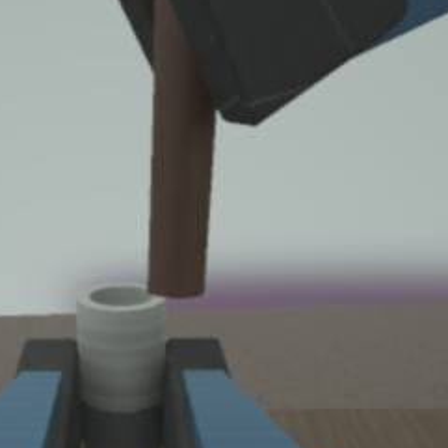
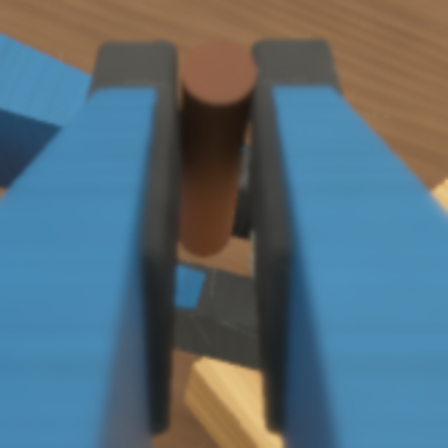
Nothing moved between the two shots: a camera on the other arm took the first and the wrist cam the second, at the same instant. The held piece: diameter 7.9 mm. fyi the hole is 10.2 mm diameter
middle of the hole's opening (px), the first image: (121, 295)
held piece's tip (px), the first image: (175, 291)
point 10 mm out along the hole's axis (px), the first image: (120, 230)
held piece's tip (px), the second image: (203, 231)
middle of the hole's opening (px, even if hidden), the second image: (299, 222)
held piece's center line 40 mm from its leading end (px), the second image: (217, 85)
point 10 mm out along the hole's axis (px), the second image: (304, 191)
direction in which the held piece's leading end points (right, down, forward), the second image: [-0.02, 0.44, 0.90]
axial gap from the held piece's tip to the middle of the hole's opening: 4.5 mm
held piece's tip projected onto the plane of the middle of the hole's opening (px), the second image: (204, 244)
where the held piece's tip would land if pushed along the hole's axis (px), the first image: (174, 323)
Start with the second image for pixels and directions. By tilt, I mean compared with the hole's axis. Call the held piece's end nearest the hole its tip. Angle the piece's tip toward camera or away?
toward
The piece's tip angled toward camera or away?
away
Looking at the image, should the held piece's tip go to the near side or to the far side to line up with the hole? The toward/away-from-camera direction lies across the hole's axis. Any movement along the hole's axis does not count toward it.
far side
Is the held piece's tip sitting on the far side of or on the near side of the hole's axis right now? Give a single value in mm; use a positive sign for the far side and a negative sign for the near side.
-4.7
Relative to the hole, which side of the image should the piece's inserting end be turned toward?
Right
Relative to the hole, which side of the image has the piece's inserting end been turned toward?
Left
